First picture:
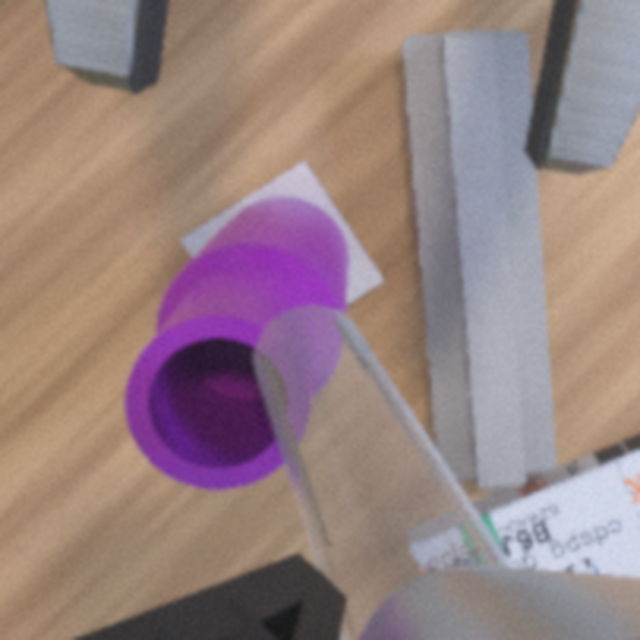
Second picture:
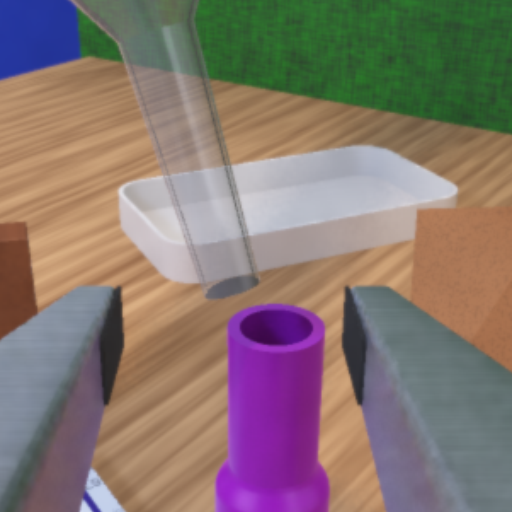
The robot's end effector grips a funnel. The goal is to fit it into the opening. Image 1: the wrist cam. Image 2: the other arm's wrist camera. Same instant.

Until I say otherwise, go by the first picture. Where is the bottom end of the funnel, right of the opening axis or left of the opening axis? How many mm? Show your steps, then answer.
Tip at (308, 354), opening at (218, 403)
Gap along the axis ≈ 13.6 mm
Pushed straight in, it lands at (314, 328)
Its miss has a component of 98.4 px right
Scale that way ≈ 9.47 px/mm
Offset = 98.4 / 9.47 = 10.4 mm
So: 10.4 mm right

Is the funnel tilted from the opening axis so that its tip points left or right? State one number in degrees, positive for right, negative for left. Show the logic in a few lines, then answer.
Tip at (308, 354)
30 mm back along its center line: (387, 520)
If it were straight, that would be at (292, 435)
The difference has a component of 91.6 px right
At about 13.24 px/mm, that's 91.6 / 13.24 = 6.9 mm
Its rear end leans asin(6.9 / 30) = 13° that way, so its tip points left
So: -13

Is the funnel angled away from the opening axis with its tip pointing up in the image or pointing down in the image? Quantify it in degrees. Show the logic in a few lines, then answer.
Tip at (308, 354)
30 mm back along its center line: (387, 520)
If it were straight, that would be at (292, 435)
The difference has a component of 96.2 px down in the image
At about 12.5 px/mm, that's 96.2 / 12.5 = 7.7 mm
Its rear end leans asin(7.7 / 30) = 15° that way, so its tip points up in the image
So: 15° up

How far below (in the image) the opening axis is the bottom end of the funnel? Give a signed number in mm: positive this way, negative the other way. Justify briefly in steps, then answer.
Tip at (308, 354), opening at (218, 403)
Gap along the axis ≈ 13.6 mm
Pushed straight in, it lands at (314, 328)
Its miss has a component of 71.4 px up in the image
Scale that way ≈ 9.0 px/mm
Offset = 71.4 / 9.0 = 7.9 mm
So: -7.9
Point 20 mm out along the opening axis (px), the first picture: (195, 455)
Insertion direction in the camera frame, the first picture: [-0.18, -0.16, 0.97]
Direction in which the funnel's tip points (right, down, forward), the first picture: [-0.39, -0.40, 0.83]
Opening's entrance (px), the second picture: (276, 327)
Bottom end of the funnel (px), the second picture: (232, 288)
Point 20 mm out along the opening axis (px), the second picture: (278, 234)
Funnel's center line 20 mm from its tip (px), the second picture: (200, 181)
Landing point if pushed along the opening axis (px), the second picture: (232, 352)

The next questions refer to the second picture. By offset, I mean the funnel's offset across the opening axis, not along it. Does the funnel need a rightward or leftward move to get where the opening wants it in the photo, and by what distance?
Rightward, 8.4 mm

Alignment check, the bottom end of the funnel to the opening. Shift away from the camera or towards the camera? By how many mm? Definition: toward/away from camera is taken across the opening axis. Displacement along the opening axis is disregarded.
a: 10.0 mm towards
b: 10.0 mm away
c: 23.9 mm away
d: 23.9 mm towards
b
